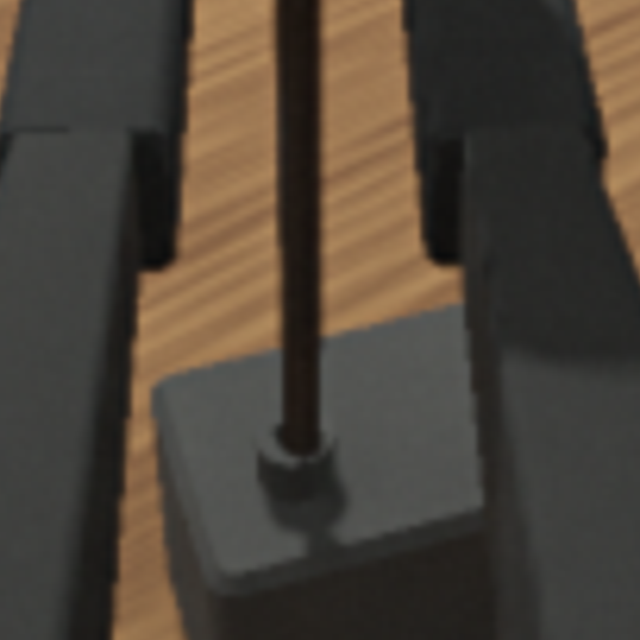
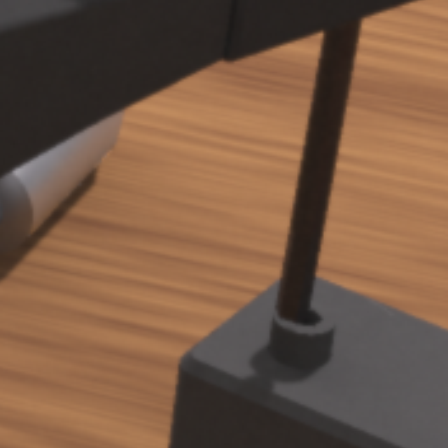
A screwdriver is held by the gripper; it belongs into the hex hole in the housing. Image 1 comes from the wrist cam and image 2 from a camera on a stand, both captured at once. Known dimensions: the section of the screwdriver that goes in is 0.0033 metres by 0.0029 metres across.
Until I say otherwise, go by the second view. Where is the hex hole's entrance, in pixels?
x=304, y=316
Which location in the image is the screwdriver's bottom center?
x=291, y=314
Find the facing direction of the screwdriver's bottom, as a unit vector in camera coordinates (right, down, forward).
[-0.10, 0.86, 0.50]
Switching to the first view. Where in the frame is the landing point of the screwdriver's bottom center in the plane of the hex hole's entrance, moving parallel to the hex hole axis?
x=303, y=460
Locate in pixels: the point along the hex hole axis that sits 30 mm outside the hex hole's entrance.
x=277, y=121
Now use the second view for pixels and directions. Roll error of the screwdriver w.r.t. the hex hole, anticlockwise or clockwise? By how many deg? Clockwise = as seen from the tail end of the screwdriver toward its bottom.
Hard to tell from this view: probably between 44 degrees clockwise and 11 degrees clockwise. I'd look again from closer, or from another side.
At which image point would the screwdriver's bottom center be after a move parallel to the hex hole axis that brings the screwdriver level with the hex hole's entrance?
x=289, y=328
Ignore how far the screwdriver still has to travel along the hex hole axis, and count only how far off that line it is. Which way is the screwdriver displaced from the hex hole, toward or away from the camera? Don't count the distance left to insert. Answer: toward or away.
toward
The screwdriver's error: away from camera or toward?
Toward the camera.
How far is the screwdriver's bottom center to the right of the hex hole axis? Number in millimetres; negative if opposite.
-1
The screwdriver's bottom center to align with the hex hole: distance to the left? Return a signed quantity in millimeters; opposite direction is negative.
-1
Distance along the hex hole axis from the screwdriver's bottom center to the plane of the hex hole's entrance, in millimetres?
2 mm
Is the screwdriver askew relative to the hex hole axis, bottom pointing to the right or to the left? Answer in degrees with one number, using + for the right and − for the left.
-2
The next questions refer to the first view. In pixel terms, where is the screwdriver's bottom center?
x=302, y=445
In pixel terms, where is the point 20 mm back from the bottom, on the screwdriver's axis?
x=300, y=238
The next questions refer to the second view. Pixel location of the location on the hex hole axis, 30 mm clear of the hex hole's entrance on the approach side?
x=344, y=43
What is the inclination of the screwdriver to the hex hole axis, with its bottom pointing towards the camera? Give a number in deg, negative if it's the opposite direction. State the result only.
-1
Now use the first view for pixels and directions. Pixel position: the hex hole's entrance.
x=294, y=433
